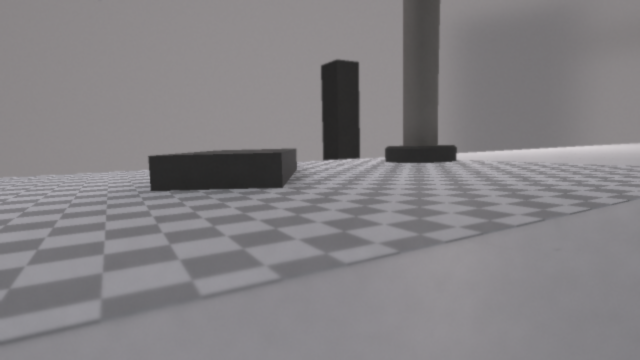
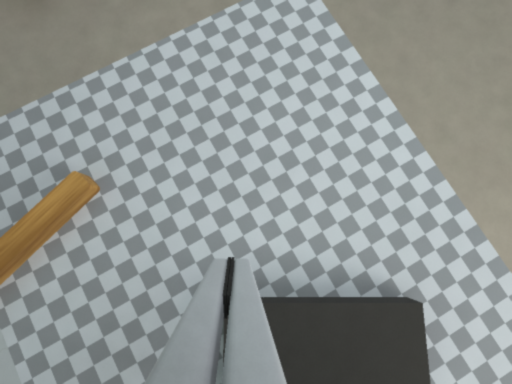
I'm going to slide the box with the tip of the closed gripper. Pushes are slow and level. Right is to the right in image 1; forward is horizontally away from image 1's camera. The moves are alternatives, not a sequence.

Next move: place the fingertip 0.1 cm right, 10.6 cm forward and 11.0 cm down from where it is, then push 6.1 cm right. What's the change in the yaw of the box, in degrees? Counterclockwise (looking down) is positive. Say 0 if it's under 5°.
-20

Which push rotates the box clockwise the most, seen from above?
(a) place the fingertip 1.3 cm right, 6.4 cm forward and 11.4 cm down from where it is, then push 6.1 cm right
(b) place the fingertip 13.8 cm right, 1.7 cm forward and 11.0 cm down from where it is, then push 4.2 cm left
(b)

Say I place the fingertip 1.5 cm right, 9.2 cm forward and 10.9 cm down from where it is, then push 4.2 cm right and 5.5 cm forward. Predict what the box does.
It slides, and turns clockwise by about 15° (seen from above).

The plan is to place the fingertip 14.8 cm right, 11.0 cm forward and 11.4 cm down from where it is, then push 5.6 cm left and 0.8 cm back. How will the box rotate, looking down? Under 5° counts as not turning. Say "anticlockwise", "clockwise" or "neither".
anticlockwise

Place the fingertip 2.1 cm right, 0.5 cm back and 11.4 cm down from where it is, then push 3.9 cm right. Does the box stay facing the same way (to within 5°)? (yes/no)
no

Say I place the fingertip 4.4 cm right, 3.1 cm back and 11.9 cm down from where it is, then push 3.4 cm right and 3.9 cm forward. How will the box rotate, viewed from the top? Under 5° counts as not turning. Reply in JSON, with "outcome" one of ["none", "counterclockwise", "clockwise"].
{"outcome": "counterclockwise"}
